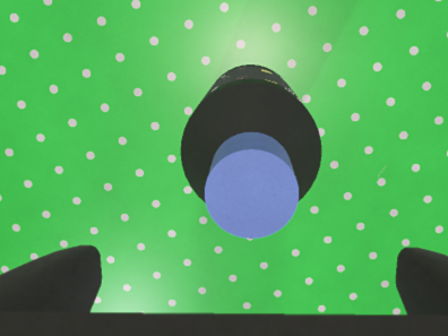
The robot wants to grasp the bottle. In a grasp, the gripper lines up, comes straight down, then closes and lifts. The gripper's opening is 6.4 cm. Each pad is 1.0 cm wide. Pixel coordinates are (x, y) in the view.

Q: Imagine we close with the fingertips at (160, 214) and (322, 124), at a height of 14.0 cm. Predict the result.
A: It's held firmly, and lifts cleanly.
